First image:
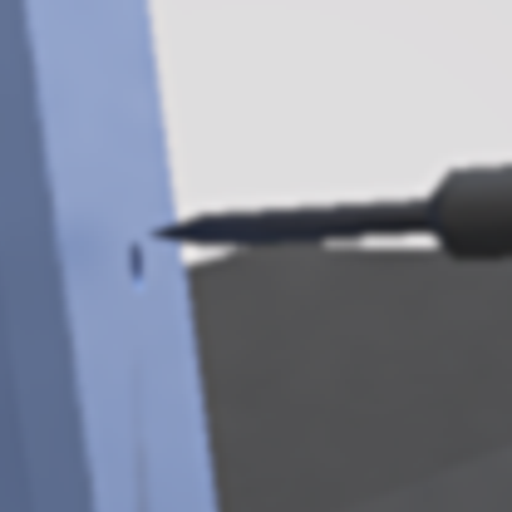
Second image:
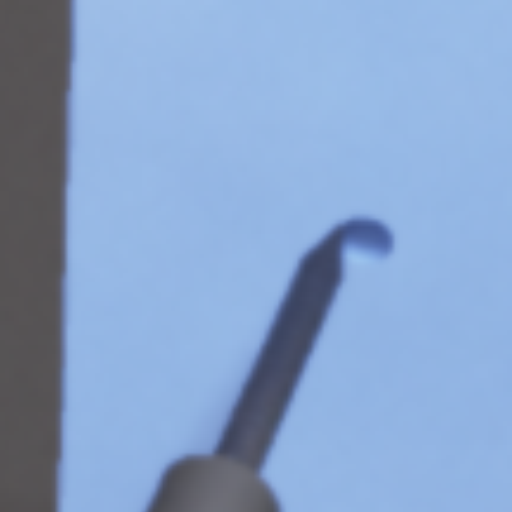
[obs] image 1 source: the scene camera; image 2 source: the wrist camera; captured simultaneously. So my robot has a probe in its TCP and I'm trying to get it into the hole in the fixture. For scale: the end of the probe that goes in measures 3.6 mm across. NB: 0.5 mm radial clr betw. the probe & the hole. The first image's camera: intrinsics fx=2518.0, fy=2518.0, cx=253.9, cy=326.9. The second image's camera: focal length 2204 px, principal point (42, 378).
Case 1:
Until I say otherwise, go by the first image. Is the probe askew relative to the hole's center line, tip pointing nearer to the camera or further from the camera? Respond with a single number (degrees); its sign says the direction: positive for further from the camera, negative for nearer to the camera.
8
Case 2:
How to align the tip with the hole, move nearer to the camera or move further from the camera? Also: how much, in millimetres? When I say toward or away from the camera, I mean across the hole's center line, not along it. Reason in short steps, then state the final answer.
The first image: tip at (152, 234), hole at (137, 265)
The second image: tip at (340, 225), hole at (364, 240)
Let g be the gap along the axis, d the offset away from the first image's camera, and s the offset downward in the first image
s ≈ -2.9 mm
In the first image it looks 1.7 mm out along the axis: 0.96 g + 0.27 d = 1.7
In the second image it looks -2.0 mm across the axis (right is positive): 0.99 d - 0.11 s = -2.0
Solving: g = 2.4 mm, d = -2.3 mm
Answer: Further, 2.3 mm
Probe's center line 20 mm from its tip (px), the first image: (348, 221)
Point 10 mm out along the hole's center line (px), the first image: (236, 256)
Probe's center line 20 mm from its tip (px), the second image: (264, 399)
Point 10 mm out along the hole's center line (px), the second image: (347, 325)
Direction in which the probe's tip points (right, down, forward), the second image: [0.36, -0.66, 0.66]
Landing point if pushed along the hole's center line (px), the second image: (344, 205)
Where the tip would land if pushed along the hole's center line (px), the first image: (127, 236)
